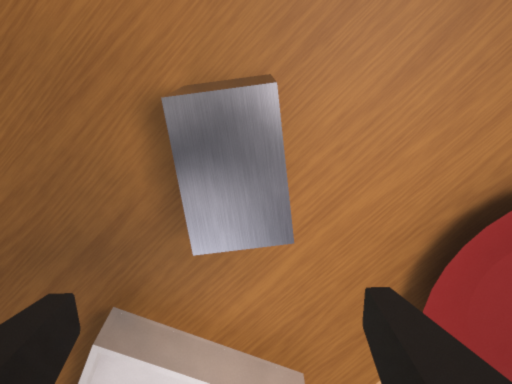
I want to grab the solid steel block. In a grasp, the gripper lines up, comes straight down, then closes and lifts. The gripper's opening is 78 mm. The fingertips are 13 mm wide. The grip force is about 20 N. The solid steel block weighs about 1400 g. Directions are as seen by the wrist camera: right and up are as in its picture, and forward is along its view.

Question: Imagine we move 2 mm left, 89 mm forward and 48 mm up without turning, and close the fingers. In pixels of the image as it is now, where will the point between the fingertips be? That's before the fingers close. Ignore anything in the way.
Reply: (232, 160)

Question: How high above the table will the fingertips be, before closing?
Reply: 23 mm

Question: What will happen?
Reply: It's held firmly, and lifts cleanly.

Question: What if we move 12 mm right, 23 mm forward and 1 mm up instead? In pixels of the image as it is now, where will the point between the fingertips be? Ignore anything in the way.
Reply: (262, 286)

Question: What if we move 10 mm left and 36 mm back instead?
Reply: (148, 364)

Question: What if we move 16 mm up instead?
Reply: (220, 250)

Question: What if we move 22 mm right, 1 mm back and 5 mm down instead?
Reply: (302, 328)

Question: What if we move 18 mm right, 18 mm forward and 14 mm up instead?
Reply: (282, 249)

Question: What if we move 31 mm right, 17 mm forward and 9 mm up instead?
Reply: (322, 263)
